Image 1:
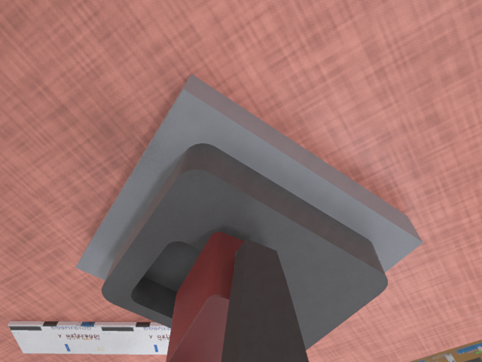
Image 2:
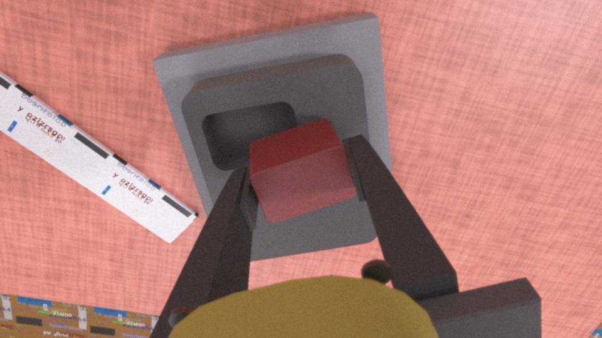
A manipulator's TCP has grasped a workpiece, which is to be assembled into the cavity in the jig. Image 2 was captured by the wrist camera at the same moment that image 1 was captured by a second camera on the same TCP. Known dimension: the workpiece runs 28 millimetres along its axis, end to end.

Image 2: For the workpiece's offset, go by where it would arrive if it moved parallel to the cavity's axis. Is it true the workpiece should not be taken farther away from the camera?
Yes
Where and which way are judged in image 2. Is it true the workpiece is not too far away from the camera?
No
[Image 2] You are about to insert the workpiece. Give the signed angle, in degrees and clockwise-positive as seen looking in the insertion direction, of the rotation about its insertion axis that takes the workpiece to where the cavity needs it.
+6°
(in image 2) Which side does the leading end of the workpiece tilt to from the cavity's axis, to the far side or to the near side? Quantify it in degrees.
far side, 1°
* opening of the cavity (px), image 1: (179, 284)
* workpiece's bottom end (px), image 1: (221, 276)
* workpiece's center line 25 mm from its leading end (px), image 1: (220, 337)
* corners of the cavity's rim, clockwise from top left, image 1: (173, 236), (237, 268), (184, 324), (125, 298)
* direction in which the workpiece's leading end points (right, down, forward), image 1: [-0.04, -0.46, 0.89]
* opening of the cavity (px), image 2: (252, 137)
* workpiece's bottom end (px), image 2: (295, 152)
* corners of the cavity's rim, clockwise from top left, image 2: (198, 116), (292, 99), (303, 157), (216, 172)
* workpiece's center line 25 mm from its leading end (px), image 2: (303, 182)
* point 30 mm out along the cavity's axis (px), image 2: (245, 172)
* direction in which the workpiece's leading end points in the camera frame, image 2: [-0.12, -0.45, 0.88]
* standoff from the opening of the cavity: 4.0 mm
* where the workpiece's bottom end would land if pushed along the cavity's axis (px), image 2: (295, 148)
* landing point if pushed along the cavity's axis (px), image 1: (222, 267)
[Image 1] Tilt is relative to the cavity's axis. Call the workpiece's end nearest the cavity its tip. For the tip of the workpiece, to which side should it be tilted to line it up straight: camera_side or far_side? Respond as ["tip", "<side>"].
["tip", "camera_side"]
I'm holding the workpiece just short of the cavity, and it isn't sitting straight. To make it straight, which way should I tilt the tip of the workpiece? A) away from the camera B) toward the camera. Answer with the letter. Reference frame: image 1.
B
